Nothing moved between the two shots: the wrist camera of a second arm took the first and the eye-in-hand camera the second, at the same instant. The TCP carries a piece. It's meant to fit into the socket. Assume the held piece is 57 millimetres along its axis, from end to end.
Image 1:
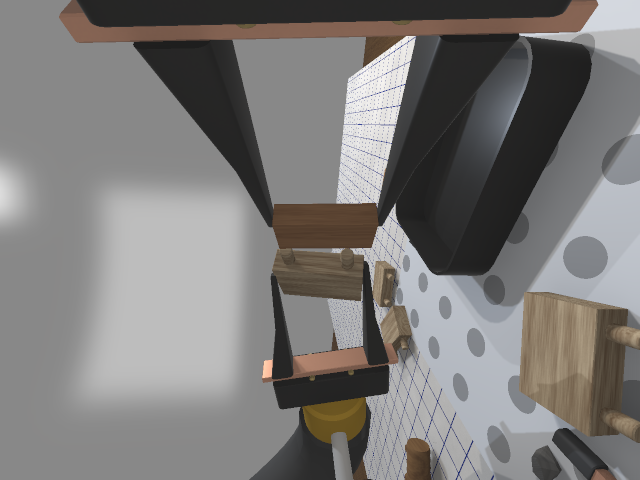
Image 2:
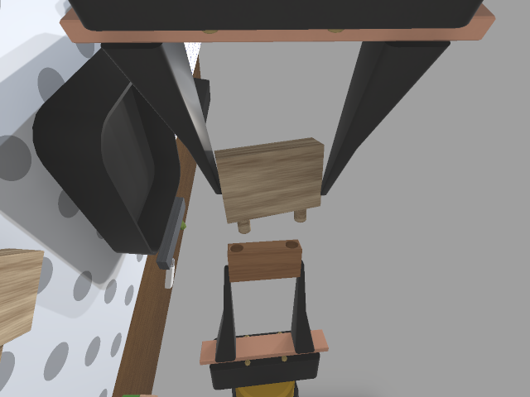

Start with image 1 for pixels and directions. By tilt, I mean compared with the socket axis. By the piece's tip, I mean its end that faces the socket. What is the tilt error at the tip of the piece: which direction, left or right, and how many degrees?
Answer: Left, 4°
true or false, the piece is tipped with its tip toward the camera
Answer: false
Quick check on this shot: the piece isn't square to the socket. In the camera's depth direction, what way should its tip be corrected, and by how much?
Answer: Toward the camera, 5°
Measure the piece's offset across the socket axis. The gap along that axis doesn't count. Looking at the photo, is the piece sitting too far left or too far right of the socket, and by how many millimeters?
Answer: Too far left, 6 mm
